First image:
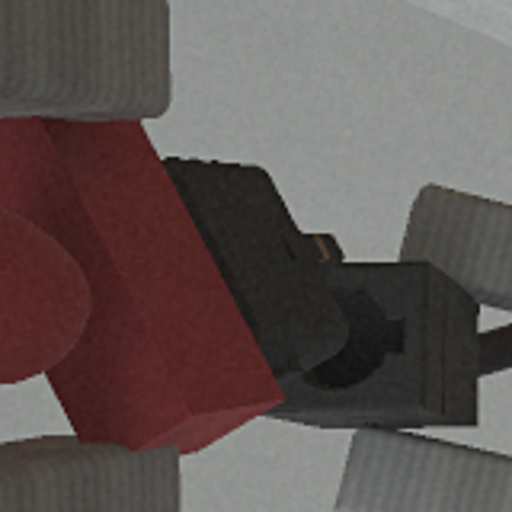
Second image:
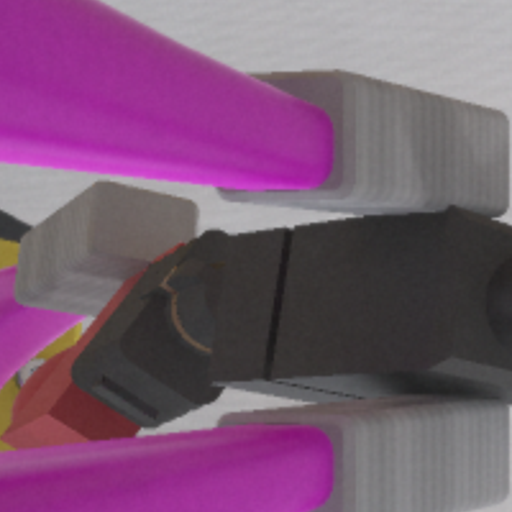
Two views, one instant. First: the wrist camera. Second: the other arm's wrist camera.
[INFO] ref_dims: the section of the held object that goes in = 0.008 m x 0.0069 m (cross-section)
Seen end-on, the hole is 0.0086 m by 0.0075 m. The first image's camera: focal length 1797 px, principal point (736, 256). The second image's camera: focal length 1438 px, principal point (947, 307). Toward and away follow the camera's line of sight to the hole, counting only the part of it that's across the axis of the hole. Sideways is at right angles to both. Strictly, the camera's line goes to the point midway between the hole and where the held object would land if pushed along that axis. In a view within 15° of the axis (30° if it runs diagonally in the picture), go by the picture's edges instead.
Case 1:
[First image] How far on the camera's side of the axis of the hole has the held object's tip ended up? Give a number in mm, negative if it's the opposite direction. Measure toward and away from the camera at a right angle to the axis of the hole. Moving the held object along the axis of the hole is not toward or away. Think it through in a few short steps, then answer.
The first image: leading end at (293, 278), hole at (336, 335)
The second image: leading end at (241, 298), hole at (294, 327)
Let g be the gap along the axis, d the offset away from the first image's camera, and s the offset downward in the first image
s ≈ -2.3 mm
In the first image it looks 4.2 mm out along the axis: 0.26 g + 0.97 d + 0.03 s = 4.2
In the second image it looks 3.6 mm out along the axis: 0.59 g - 0.79 d - 0.13 s = 3.6
Solving: g = 8.5 mm, d = 2.1 mm
=> -2.1

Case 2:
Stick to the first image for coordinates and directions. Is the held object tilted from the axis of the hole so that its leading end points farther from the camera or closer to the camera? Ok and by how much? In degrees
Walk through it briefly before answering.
Leading end at (293, 278)
30 mm back along its center line: (34, 287)
If it were straight, that would be at (140, 200)
The difference has a component of 60.8 px farther from the camera
At about 18.6 px/mm, that's 60.8 / 18.6 = 3.3 mm
Its tail end leans asin(3.3 / 30) = 6° that way, so its leading end points closer to the camera
=> closer, 6 degrees

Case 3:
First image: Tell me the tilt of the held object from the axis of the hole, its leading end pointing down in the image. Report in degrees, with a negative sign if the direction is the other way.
-12

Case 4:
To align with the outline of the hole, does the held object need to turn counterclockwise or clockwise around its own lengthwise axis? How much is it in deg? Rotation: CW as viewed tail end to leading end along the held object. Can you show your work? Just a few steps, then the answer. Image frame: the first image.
Across its leading end, its midline runs from (275, 243) to (312, 314)
Matched to the hole, that would run from (292, 238) to (294, 319)
So it's rolled about 28° counterclockwise
=> clockwise, 28 degrees

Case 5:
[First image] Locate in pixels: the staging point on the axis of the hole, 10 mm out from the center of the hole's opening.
(300, 320)

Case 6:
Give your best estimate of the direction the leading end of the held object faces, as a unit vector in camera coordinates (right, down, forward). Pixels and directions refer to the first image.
[0.21, 0.00, 0.98]

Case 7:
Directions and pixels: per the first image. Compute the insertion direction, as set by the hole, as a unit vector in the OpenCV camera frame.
[0.02, 0.15, 0.99]

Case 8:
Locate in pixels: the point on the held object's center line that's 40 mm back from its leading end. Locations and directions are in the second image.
(48, 401)

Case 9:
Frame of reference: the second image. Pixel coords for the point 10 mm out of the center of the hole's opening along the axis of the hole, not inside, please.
(212, 334)

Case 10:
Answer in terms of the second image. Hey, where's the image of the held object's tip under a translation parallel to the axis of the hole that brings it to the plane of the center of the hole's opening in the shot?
(311, 290)

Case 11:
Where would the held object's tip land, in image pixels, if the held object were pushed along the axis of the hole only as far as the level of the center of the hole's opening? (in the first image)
(324, 294)

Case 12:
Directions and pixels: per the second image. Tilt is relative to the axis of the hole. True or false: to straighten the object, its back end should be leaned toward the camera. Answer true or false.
true

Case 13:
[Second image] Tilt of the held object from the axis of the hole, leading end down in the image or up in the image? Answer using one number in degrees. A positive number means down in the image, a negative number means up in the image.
-11

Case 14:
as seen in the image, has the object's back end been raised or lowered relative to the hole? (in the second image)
it's been lowered.
